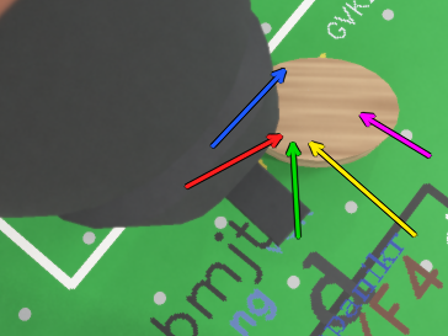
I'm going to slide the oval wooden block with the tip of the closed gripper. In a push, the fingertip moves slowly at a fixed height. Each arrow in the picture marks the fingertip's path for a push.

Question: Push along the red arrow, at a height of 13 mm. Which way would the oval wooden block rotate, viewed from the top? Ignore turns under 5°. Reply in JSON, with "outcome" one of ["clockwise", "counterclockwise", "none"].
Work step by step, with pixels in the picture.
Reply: The push goes from (186, 186) to (279, 136).
In the picture, it goes mostly right.
The center of mass is at (318, 115).
The push's line passes through the center of mass.
Pushing right, through the center of mass, slides it with almost no turn.
Answer: {"outcome": "none"}
